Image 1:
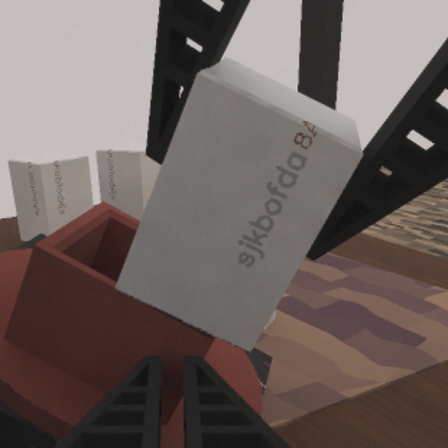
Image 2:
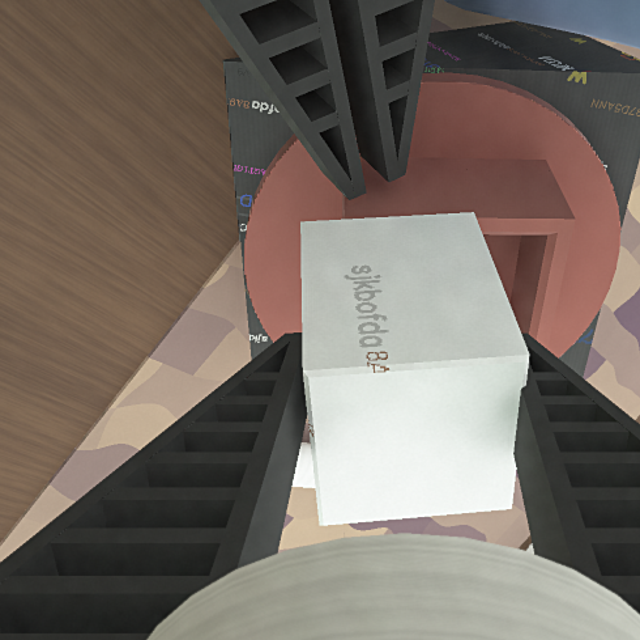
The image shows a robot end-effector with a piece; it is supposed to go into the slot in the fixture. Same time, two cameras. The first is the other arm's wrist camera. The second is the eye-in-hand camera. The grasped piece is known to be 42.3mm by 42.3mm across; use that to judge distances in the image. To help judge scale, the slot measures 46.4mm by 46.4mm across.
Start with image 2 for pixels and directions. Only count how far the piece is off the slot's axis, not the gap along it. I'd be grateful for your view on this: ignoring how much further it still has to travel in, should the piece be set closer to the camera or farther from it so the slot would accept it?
farther

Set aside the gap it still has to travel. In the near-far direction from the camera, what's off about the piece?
It's too near the camera.

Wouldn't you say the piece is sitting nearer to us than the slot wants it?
Yes

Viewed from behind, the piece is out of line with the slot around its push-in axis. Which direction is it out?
Counterclockwise

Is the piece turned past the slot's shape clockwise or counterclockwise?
counterclockwise

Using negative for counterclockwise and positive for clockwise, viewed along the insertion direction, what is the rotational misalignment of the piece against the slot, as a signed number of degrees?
-3.2°

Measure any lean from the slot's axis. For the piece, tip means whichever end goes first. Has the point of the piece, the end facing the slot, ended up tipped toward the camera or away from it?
Away from it

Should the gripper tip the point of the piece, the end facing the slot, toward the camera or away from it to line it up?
Toward the camera

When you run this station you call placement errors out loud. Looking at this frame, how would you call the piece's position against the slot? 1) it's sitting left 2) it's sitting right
1

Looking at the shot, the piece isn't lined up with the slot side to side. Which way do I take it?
Right

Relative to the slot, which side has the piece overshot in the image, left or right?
Left

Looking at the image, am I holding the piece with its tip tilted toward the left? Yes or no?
Yes

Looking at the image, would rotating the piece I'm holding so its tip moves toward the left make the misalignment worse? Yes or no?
Yes

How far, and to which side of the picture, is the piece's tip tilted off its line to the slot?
2.0° to the left
